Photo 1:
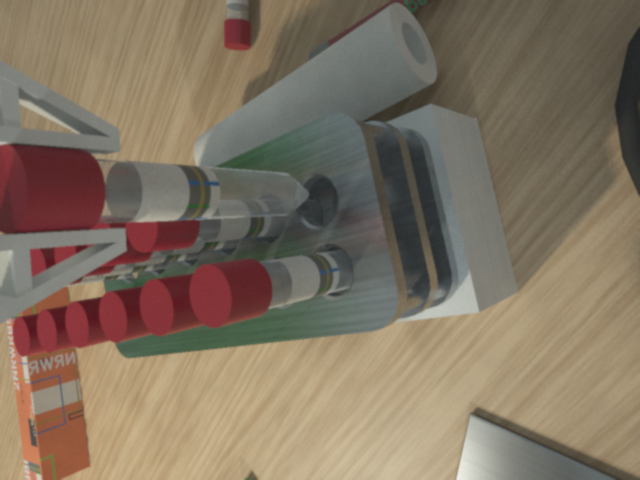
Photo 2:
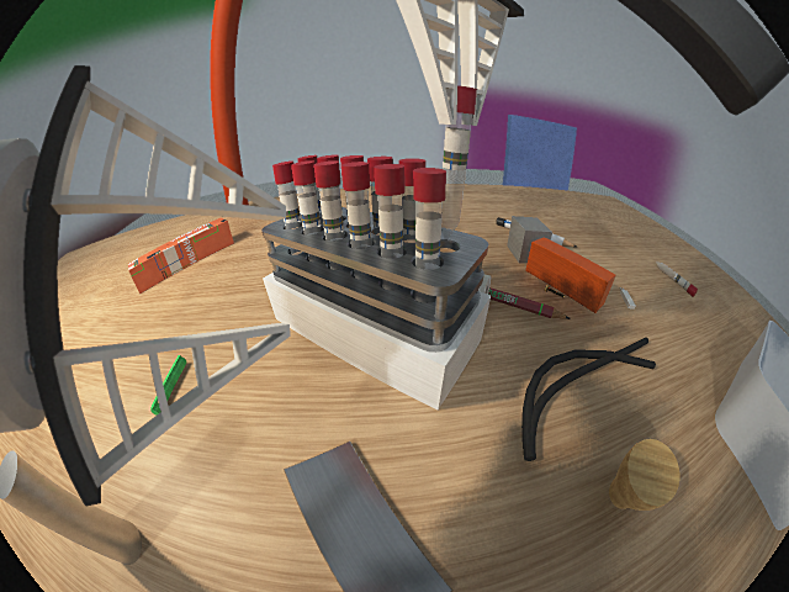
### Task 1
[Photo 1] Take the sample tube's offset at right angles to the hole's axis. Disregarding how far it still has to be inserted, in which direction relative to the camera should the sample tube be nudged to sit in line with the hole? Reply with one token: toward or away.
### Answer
toward
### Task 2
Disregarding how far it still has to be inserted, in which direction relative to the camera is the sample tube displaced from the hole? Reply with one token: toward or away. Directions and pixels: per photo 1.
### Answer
away
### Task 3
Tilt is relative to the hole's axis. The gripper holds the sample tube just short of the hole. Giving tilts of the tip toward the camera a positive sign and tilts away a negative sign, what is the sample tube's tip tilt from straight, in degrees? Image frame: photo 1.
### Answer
-4°
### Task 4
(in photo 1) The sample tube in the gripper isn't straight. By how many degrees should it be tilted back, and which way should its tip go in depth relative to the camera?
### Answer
4°, tip toward the camera
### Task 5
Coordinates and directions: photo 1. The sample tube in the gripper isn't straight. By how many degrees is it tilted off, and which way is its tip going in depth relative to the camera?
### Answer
4°, tip away from the camera
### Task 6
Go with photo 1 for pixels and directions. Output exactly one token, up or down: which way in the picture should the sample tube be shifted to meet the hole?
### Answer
down
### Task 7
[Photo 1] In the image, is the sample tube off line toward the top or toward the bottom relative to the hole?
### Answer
Toward the top
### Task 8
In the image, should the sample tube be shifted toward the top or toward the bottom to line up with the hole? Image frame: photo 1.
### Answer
Toward the bottom
